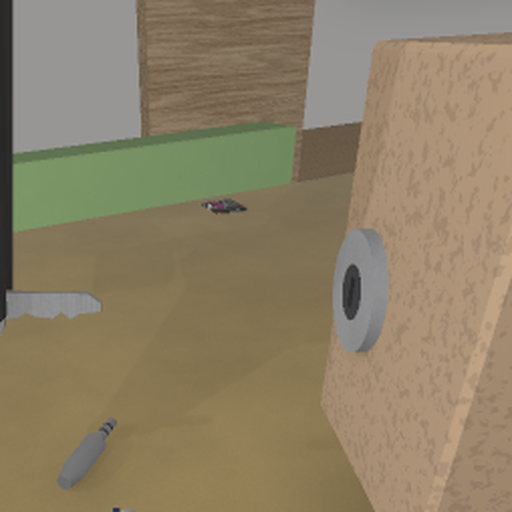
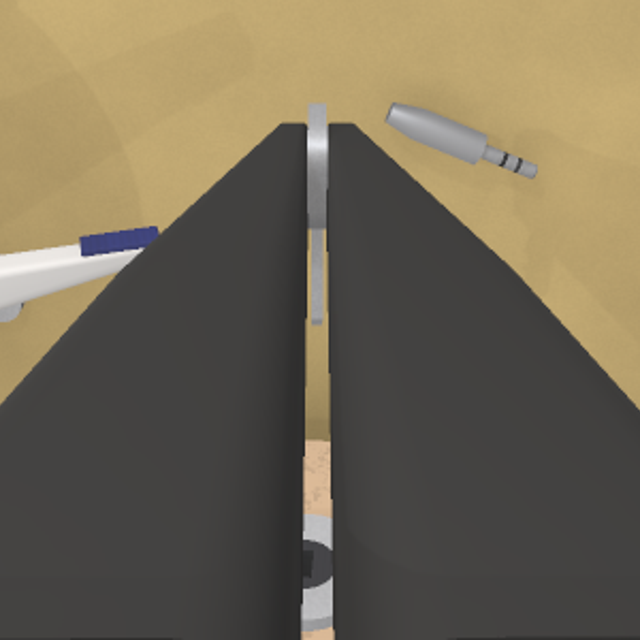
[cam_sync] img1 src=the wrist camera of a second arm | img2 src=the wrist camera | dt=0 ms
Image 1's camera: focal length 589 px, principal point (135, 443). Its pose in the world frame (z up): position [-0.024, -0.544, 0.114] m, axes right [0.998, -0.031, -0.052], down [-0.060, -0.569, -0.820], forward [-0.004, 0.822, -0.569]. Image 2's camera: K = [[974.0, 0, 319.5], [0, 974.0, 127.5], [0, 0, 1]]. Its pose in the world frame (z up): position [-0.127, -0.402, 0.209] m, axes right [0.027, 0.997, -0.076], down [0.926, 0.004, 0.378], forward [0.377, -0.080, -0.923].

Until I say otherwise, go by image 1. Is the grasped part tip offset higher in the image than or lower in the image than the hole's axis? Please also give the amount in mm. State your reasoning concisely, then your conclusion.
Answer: Tip at (101, 306), hole at (351, 292)
Gap along the axis ≈ 55.5 mm
Pushed straight in, it lands at (347, 293)
Its miss has a component of 0.9 px toward the bottom of the picture
Scale that way ≈ 4.65 px/mm
Offset = 0.9 / 4.65 = 0.2 mm
Answer: 0.2 mm lower

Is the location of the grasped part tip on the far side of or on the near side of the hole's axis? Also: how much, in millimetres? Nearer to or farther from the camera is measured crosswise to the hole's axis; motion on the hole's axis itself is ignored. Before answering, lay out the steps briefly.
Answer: Image 1: tip at (101, 306), hole at (351, 292)
Image 2: tip at (316, 322), hole at (305, 563)
Let g be the gap along the axis, d the offset away from image 1's camera, and s the offset downward in image 1
s ≈ 0.2 mm
In image 1 it looks 53.3 mm out along the axis: 0.95 g + 0.32 d = 53.3
In image 2 it looks 2.3 mm across the axis (right is positive): 0.96 d - 0.28 s = 2.3
Solving: g = 55.3 mm, d = 2.5 mm
Answer: 2.5 mm to the far side

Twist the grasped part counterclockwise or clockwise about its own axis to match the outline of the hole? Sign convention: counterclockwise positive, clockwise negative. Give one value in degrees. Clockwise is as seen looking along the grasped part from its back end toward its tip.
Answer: -5
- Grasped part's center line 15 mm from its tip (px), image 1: (35, 305)
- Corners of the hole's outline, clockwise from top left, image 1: (351, 275), (355, 279), (350, 309), (347, 304)
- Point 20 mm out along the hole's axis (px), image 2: (305, 484)
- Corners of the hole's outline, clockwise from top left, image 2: (300, 550), (314, 550), (311, 577), (297, 577)
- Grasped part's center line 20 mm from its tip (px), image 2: (317, 225)
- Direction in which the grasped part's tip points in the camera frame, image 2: [0.00, 0.90, 0.43]
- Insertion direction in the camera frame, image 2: [0.00, 0.93, 0.38]
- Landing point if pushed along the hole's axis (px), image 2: (317, 560)
